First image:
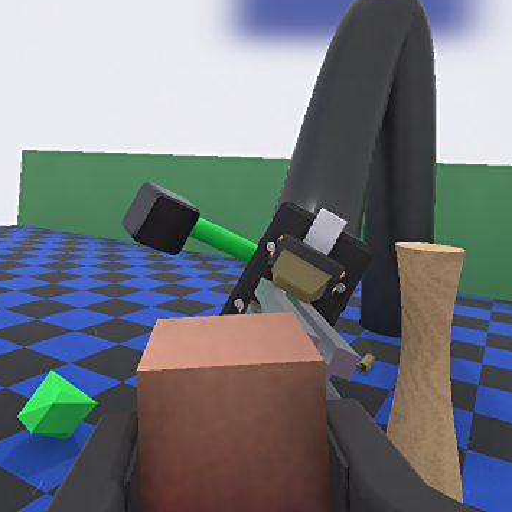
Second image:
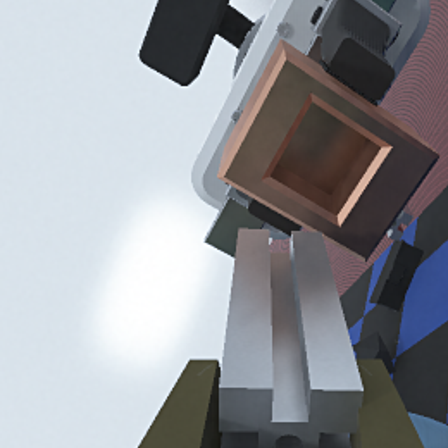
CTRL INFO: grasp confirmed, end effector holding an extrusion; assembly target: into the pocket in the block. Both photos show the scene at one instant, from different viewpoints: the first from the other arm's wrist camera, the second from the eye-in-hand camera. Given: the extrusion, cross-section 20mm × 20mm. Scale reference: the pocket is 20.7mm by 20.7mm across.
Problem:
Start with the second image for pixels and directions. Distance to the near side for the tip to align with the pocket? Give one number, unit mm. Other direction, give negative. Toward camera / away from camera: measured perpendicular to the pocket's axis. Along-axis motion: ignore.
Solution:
19.8

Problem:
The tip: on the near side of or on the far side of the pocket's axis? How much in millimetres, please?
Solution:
far side, 19.8 mm

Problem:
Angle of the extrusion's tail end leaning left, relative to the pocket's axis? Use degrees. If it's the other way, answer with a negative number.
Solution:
-1

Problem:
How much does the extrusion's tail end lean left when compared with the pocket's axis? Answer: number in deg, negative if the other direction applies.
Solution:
-1

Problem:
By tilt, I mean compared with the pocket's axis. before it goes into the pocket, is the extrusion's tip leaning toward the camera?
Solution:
no

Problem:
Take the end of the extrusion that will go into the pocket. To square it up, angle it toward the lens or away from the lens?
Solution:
Toward the lens

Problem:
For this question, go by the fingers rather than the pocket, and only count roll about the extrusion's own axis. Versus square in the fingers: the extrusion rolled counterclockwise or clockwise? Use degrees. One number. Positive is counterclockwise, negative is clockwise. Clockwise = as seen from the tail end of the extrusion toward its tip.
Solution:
-4

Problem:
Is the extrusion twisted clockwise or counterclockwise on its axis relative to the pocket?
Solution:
counterclockwise

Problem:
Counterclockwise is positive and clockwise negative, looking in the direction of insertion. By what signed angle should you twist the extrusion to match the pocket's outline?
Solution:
-28°
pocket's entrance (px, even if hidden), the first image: [226, 402]
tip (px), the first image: [314, 375]
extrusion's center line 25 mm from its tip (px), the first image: [295, 345]
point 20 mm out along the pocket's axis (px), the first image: [224, 371]
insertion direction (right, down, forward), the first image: [0.04, -0.05, -1.00]
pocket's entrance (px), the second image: [325, 163]
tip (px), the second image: [278, 269]
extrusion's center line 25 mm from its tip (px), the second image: [281, 312]
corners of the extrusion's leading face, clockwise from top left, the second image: [238, 228], [321, 232], [315, 307], [237, 304]
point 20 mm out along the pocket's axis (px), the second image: [333, 186]
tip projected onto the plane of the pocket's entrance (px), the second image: [277, 247]
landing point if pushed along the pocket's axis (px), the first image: [327, 398]
